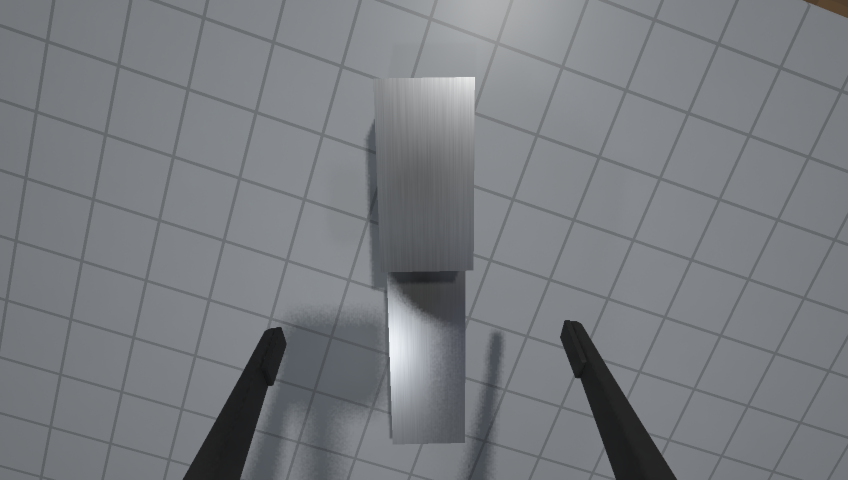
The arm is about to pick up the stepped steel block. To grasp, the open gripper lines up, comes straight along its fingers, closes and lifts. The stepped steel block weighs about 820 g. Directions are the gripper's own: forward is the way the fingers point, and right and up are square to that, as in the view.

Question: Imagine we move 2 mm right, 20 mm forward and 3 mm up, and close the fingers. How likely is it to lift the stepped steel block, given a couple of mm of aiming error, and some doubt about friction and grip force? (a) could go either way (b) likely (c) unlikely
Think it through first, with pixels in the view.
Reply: Open fingertips: (305, 282) and (552, 276)
Their height above the table: 39 mm
Way in: clear.
Between the pads: nothing. They close 3 mm short of it.
Answer: c

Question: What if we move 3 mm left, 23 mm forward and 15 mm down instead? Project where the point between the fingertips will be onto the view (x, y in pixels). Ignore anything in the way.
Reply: (414, 310)

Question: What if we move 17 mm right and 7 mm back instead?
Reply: (485, 349)

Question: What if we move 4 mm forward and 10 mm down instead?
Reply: (423, 343)
